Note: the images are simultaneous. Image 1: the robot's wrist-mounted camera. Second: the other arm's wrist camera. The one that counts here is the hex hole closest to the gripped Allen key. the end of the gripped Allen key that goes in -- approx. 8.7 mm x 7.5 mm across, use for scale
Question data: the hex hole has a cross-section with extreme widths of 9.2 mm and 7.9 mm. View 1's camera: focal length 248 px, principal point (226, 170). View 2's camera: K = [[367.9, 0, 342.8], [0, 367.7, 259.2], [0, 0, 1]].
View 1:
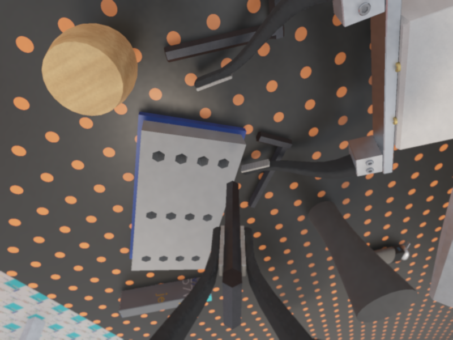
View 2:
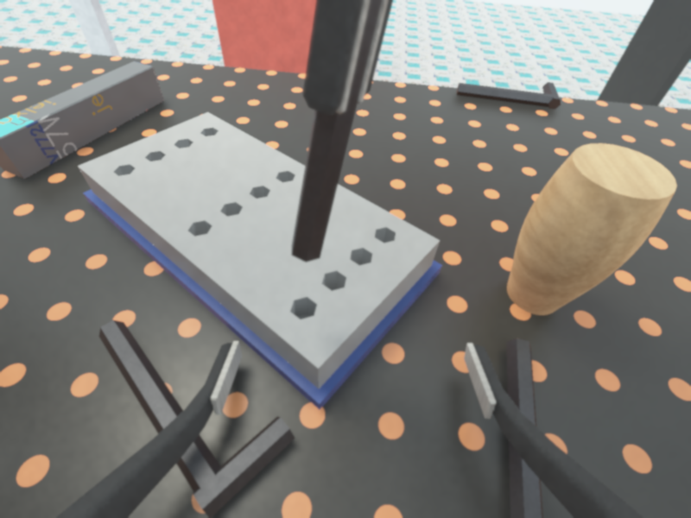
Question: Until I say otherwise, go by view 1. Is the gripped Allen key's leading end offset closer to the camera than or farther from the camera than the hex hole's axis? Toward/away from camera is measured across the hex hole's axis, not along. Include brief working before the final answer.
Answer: View 1: leading end at (232, 185), hex hole at (223, 163)
View 2: leading end at (305, 253), hex hole at (303, 307)
Let g be the gap along the axis, d the offset away from view 1's camera, and s the offset to the right in view 1
s ≈ 1.4 mm
In view 1 it looks 15.1 mm out along the axis: 0.58 g + 0.81 d - 0.01 s = 15.1
In view 2 it looks 1.4 mm across the axis (right is positive): -0.95 d - 0.32 s = 1.4
Solving: g = 28.8 mm, d = -1.9 mm
=> Closer
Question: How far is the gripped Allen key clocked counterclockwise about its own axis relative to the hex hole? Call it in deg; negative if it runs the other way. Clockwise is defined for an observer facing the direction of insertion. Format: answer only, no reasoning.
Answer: 15
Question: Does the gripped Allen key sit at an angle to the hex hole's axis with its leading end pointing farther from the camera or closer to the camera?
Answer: Farther
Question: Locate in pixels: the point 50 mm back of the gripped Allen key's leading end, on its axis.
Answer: (232, 246)
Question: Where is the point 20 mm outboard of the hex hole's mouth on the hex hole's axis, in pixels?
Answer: (228, 180)
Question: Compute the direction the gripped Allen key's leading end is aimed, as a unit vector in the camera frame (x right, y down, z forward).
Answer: [0.02, -0.50, 0.86]
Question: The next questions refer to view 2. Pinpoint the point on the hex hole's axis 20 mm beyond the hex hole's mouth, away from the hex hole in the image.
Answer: (301, 268)
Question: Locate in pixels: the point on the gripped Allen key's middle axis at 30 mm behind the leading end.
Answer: (327, 147)
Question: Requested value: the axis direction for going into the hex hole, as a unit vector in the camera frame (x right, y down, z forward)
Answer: [-0.04, 0.66, 0.75]
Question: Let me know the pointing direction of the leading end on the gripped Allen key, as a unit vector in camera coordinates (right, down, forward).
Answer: [-0.22, 0.75, 0.63]
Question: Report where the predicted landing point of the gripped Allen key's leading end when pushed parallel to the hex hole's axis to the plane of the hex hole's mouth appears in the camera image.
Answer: (308, 312)
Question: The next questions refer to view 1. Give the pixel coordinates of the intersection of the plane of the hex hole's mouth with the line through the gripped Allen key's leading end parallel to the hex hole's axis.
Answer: (224, 160)
